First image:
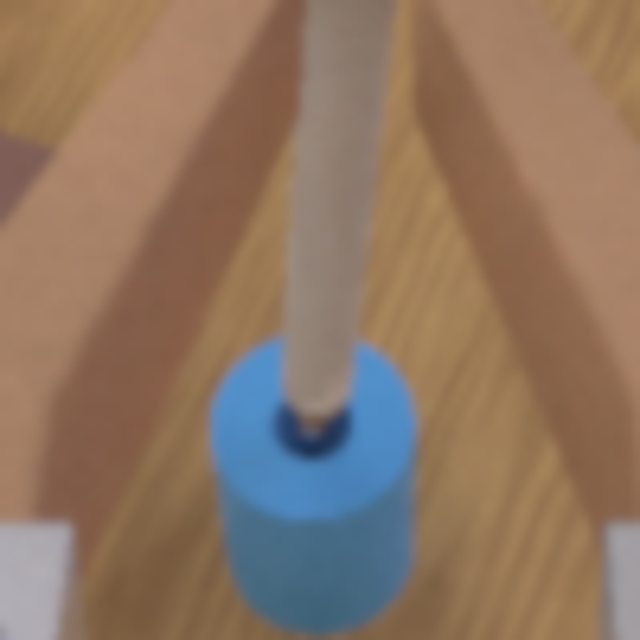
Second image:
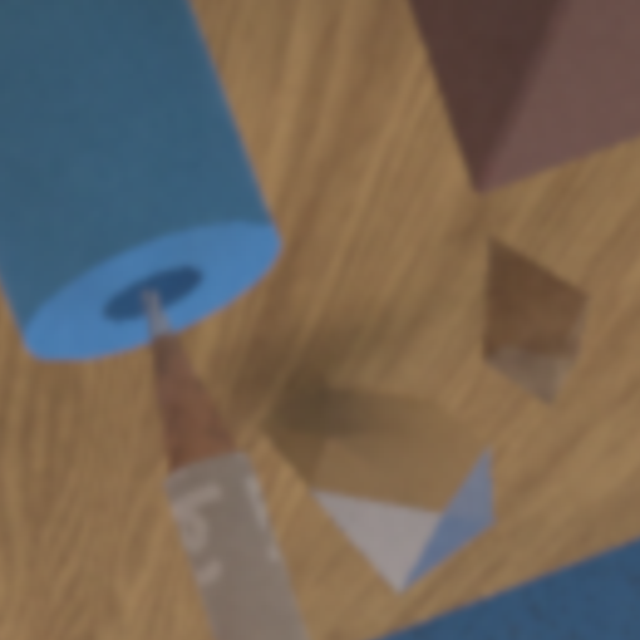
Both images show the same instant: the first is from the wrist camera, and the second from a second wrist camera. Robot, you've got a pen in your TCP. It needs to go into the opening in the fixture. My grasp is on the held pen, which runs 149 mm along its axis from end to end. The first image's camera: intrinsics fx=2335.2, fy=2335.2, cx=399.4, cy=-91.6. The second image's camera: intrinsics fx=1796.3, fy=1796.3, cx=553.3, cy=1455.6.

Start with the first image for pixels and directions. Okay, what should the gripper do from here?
Swing the pen's back end 4° left and 2° away from the camera, pivoting on its leading end. Move the pen 1.6 mm away from the camera. Then guide it straight in.
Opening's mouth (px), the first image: (312, 423)
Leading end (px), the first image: (312, 436)
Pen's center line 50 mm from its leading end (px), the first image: (332, 207)
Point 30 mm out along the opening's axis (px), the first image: (303, 284)
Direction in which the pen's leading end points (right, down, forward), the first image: [-0.07, 0.59, 0.80]
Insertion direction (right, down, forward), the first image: [0.00, 0.63, 0.78]
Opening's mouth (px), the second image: (152, 294)
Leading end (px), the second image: (147, 292)
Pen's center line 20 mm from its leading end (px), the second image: (235, 558)
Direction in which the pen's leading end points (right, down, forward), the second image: [-0.30, -0.91, -0.29]
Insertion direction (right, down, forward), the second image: [-0.36, -0.88, -0.31]
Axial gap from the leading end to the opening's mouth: 0.2 mm
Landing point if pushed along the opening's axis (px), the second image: (146, 290)
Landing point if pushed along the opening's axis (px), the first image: (312, 436)
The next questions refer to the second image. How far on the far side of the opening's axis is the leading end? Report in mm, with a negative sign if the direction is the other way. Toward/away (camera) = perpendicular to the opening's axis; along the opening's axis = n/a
-1.6
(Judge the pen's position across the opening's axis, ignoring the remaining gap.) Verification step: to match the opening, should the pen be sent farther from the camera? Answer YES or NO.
YES
